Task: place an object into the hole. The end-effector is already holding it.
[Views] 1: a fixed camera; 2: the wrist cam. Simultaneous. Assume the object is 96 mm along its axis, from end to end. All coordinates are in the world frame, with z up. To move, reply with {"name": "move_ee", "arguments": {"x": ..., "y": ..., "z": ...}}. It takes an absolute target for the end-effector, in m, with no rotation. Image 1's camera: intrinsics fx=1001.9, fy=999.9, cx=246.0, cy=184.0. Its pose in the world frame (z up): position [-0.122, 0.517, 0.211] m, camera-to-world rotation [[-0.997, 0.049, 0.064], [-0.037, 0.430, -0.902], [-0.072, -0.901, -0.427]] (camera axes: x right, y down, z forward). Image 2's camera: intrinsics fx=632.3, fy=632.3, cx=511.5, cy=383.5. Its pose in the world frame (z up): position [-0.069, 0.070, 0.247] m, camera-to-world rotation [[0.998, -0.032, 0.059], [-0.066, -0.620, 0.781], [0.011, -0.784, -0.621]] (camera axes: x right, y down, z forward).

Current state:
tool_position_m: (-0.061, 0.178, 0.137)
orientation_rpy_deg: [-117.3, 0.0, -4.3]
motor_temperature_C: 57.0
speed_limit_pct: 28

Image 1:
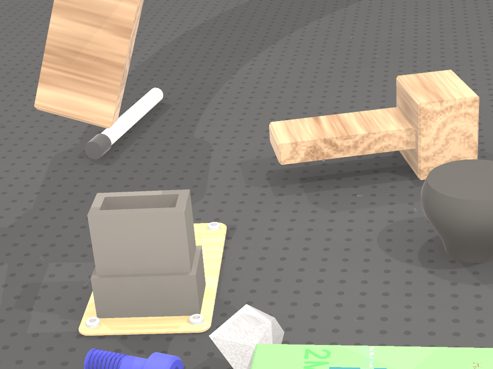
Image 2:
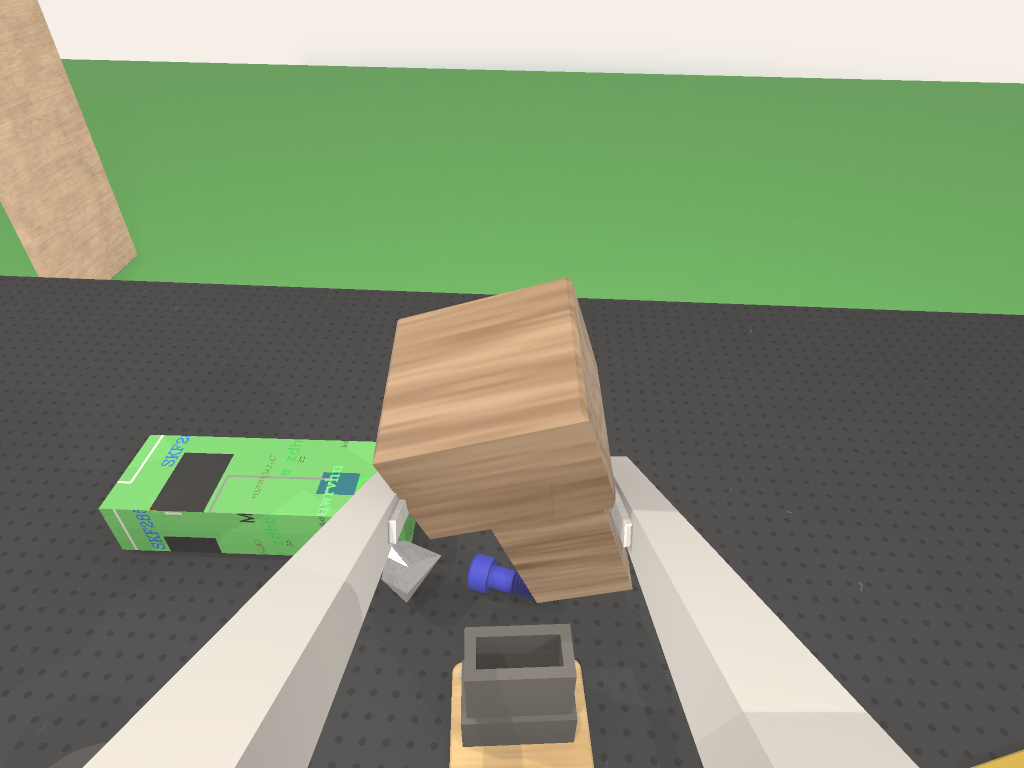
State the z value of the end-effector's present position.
0.137
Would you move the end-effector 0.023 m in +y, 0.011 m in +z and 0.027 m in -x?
{"name": "move_ee", "arguments": {"x": -0.088, "y": 0.201, "z": 0.148}}
